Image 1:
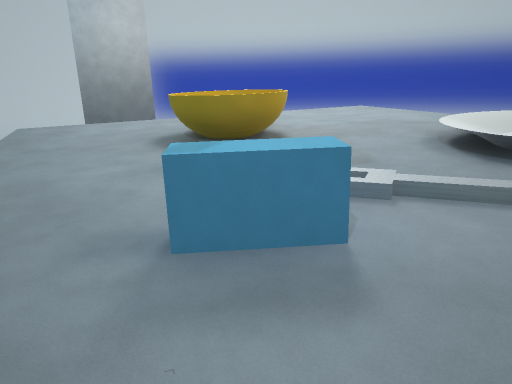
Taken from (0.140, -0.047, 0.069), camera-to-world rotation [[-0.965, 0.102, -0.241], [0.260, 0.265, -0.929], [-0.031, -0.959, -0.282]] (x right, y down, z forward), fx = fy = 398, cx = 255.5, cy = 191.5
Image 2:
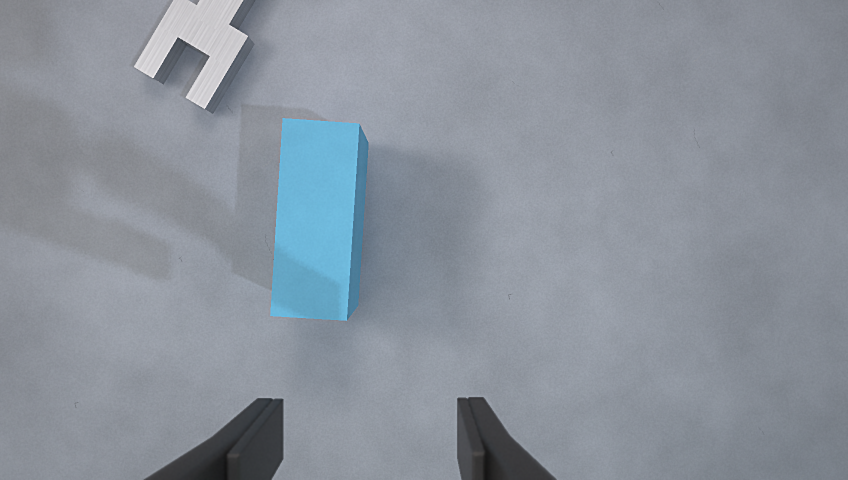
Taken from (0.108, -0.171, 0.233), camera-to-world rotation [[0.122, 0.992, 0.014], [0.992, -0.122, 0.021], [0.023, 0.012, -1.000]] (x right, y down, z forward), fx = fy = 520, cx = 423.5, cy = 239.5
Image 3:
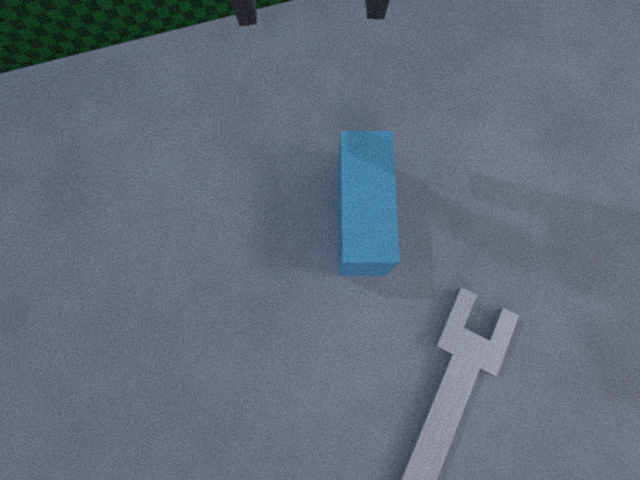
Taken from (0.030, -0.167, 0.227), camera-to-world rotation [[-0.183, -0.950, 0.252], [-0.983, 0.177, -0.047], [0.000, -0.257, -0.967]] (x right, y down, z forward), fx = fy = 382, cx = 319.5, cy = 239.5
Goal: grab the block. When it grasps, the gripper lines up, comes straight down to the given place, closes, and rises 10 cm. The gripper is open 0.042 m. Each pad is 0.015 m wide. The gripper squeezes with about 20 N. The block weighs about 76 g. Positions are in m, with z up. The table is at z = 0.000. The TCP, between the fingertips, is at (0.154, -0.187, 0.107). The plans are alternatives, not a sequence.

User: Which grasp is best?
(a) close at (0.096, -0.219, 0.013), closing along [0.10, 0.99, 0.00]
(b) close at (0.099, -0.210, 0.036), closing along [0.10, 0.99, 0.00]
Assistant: (b)

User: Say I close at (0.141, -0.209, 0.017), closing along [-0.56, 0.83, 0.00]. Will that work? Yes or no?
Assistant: No

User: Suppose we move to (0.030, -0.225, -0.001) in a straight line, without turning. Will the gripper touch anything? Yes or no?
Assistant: Yes

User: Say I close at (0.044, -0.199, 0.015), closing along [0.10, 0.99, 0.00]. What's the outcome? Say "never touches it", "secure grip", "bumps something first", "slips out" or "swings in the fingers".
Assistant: never touches it

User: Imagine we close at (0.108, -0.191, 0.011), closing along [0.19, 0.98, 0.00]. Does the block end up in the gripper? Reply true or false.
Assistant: false

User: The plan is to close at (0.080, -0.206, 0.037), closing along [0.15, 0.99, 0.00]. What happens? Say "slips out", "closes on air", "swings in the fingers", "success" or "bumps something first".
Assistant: success

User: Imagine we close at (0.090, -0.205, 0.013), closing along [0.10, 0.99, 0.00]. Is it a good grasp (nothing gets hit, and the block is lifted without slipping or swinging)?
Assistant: Yes.

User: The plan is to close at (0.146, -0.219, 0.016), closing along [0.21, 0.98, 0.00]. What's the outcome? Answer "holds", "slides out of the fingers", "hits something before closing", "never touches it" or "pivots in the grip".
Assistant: never touches it
